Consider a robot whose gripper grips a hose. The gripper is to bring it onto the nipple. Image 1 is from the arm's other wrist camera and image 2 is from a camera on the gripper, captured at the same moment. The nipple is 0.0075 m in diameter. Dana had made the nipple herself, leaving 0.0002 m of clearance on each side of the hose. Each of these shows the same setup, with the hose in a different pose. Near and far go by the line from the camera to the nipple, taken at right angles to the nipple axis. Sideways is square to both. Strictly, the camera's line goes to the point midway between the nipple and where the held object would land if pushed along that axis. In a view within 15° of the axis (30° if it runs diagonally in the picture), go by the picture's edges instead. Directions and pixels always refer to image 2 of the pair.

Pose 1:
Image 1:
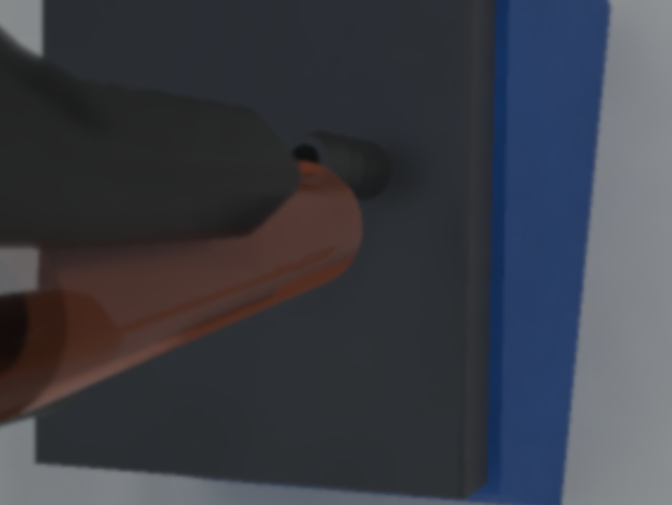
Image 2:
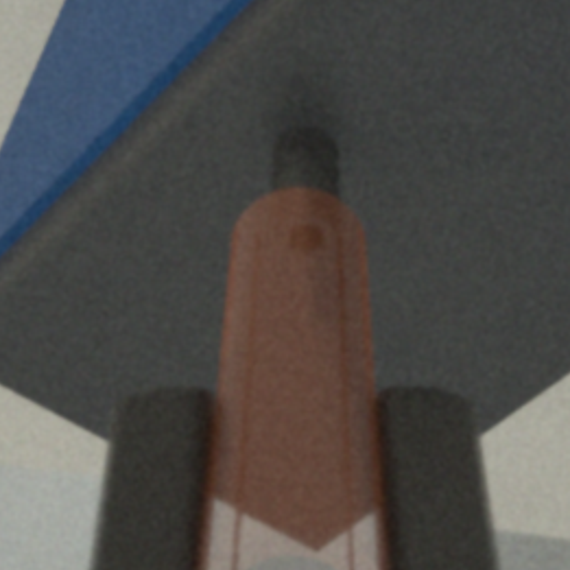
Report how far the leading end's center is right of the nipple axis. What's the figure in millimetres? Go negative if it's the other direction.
-0.7
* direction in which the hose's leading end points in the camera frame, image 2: [0.01, -0.46, 0.89]

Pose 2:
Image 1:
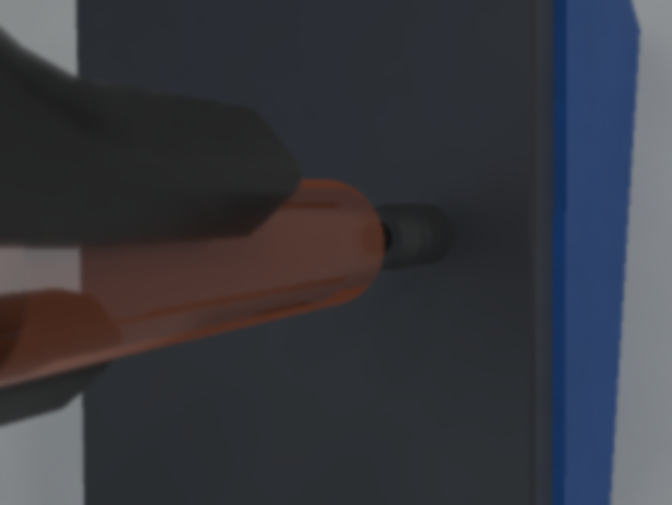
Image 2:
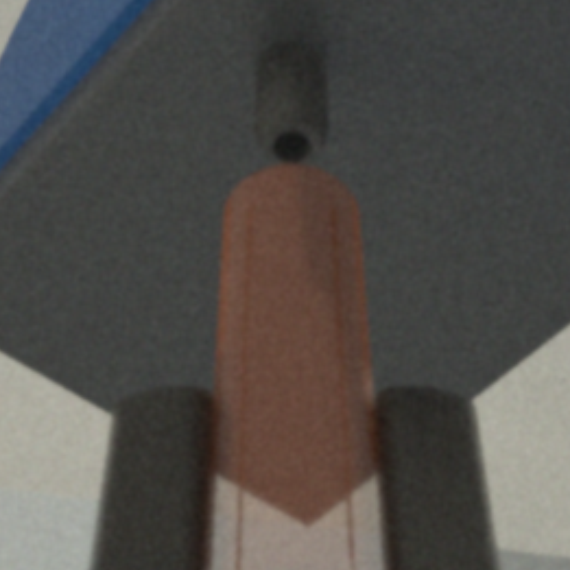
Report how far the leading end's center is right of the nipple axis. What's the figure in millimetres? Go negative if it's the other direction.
0.0
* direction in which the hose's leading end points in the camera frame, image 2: [-0.01, -0.57, 0.82]

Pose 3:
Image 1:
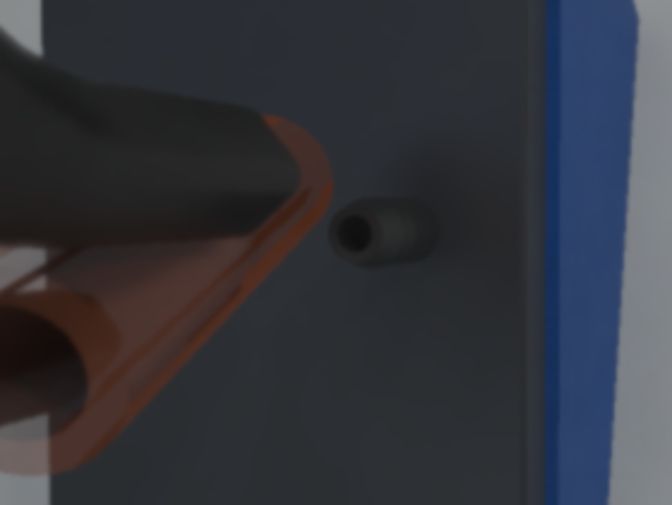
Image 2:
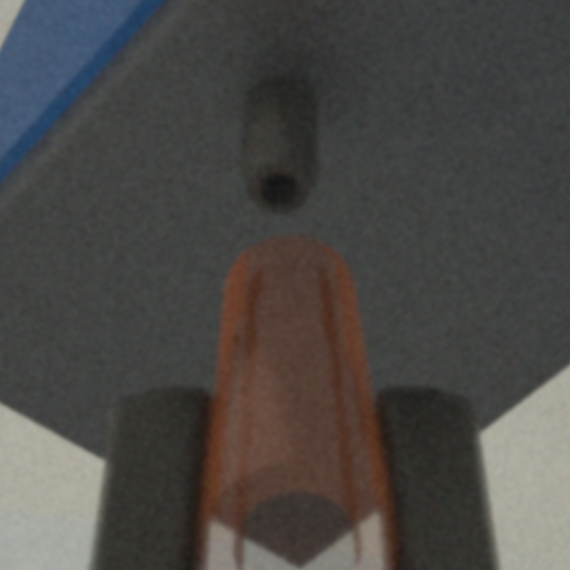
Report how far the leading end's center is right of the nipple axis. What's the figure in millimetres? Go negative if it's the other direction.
1.1
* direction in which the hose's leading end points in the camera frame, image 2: [-0.01, -0.26, 0.96]

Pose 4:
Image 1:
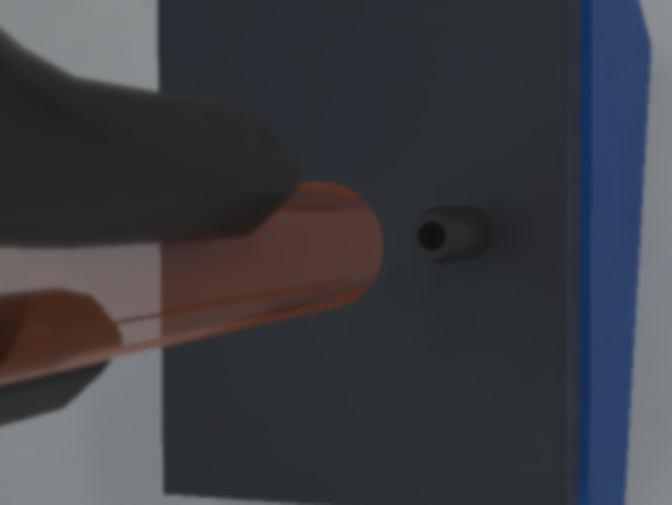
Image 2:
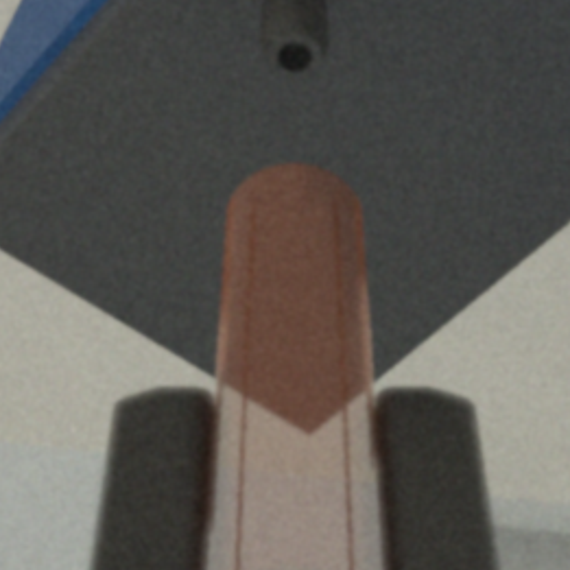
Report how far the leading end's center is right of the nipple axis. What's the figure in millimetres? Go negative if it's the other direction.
0.0
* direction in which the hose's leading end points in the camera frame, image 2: [0.00, -0.57, 0.82]

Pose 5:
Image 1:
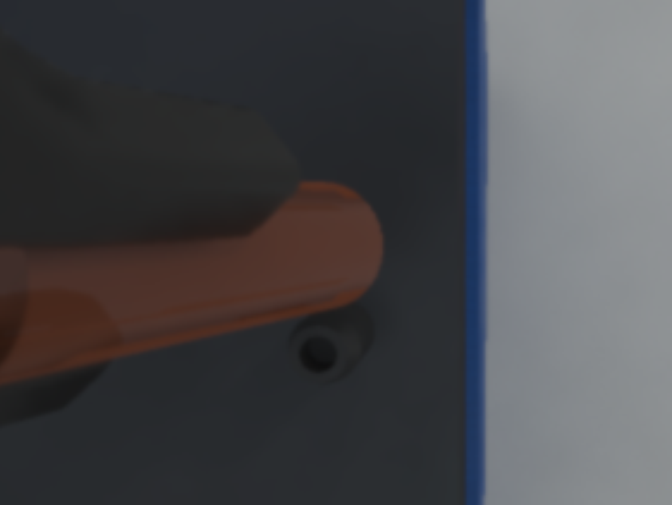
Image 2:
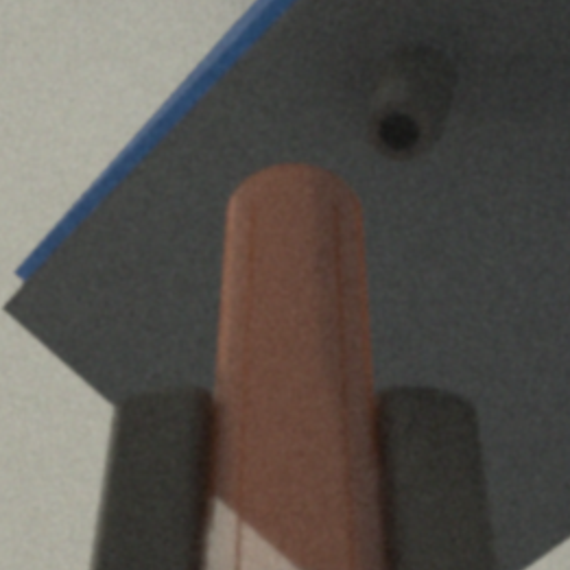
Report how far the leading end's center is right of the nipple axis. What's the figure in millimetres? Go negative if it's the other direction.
-5.6
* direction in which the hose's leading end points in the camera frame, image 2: [0.00, -0.57, 0.82]
